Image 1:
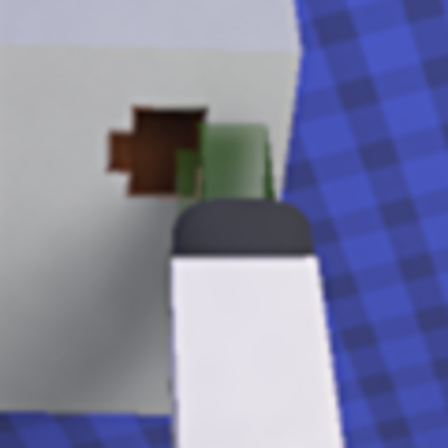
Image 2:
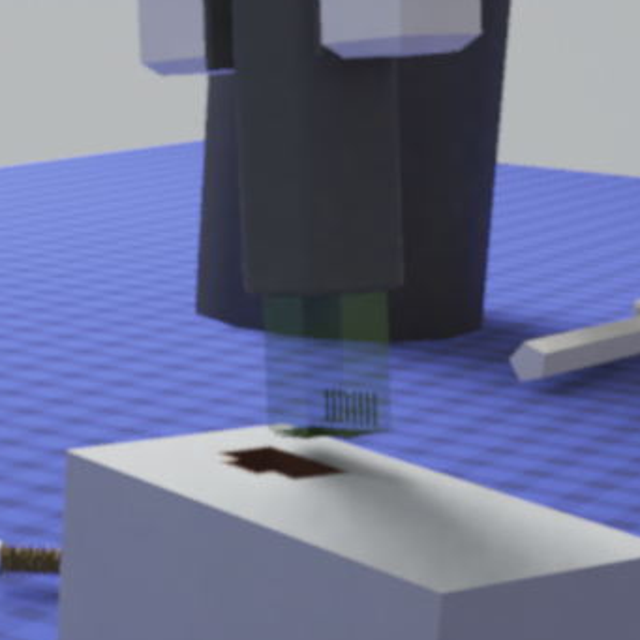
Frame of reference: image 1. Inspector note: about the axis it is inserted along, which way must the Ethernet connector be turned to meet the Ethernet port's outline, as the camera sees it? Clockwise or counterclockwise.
clockwise
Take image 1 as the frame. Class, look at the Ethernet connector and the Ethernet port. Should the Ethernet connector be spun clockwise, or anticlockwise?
clockwise
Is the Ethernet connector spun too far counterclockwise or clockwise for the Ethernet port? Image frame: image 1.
Counterclockwise
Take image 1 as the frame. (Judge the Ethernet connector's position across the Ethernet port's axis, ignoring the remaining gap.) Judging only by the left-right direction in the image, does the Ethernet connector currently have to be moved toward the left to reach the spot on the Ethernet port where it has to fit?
Yes
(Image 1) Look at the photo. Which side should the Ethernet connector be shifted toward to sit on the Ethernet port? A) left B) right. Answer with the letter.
A
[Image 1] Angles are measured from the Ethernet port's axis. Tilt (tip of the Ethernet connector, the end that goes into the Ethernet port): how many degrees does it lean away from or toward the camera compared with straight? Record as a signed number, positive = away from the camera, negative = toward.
8°
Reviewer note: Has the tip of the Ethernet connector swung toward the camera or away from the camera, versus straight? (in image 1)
The tip has swung 8° away from the camera.
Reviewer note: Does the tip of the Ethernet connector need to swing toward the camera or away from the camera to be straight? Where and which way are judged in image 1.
The tip needs to swing 8° toward the camera.
